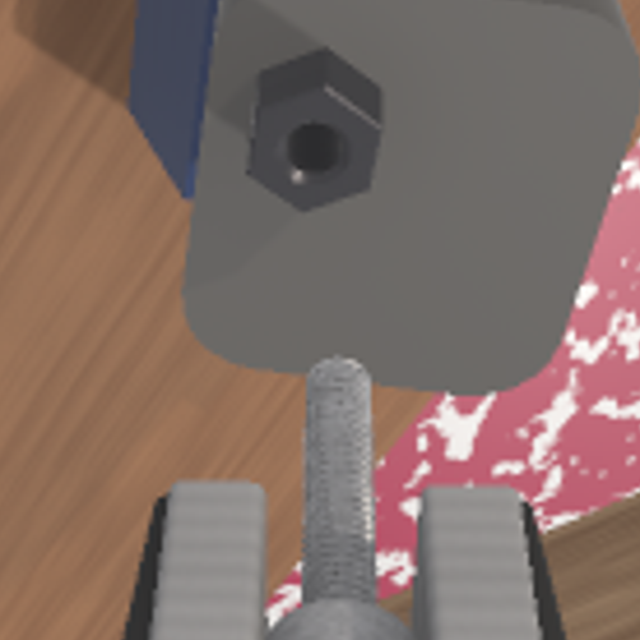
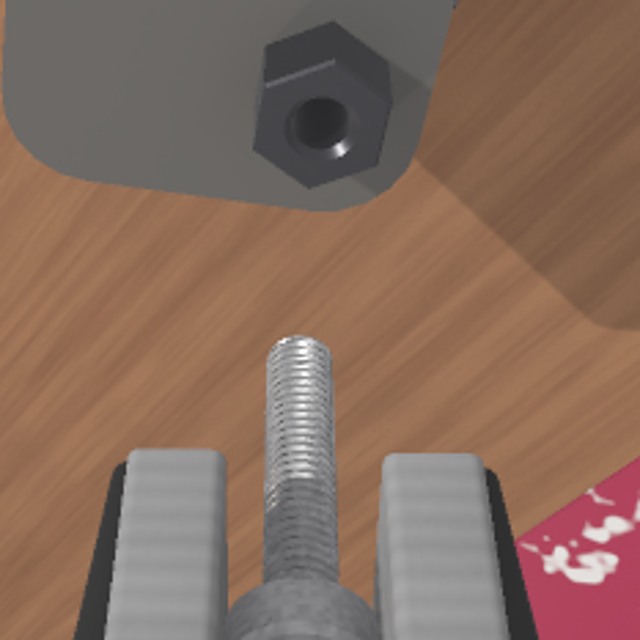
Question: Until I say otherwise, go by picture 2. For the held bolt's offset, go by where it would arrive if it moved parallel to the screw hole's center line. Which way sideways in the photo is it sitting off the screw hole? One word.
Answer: left
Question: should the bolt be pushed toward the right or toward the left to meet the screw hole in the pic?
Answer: toward the right
